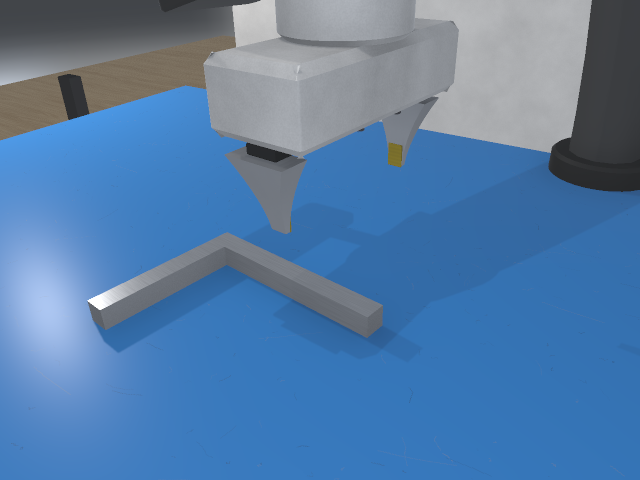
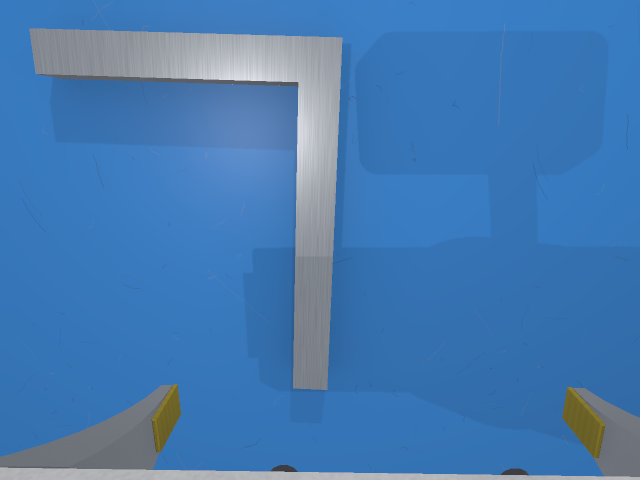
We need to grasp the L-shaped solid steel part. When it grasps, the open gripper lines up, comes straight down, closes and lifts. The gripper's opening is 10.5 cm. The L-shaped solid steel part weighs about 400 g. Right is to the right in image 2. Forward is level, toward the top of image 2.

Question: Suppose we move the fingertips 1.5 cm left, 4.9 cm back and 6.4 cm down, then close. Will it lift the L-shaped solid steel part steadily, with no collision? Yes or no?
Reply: No

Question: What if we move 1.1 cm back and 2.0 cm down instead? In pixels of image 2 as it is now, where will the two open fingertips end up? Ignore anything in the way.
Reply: [204, 388] and [524, 390]

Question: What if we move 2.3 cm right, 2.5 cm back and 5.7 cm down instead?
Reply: [286, 365] and [536, 366]

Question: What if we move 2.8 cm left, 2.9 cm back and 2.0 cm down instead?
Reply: [128, 434] and [435, 437]
